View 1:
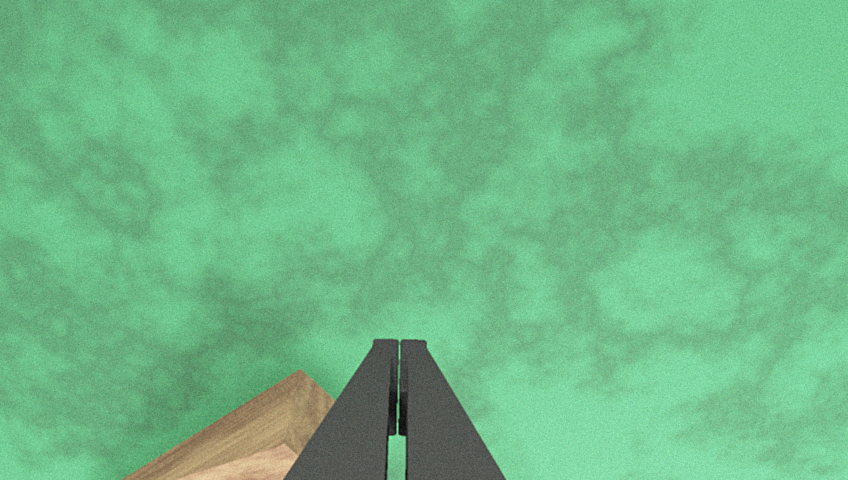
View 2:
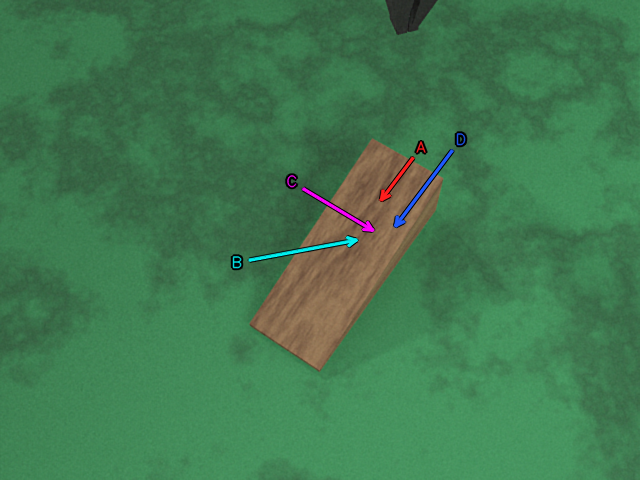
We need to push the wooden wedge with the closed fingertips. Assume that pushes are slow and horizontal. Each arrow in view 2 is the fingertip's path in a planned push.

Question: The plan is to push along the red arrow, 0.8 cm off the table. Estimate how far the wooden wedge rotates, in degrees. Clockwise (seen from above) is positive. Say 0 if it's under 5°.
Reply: 0
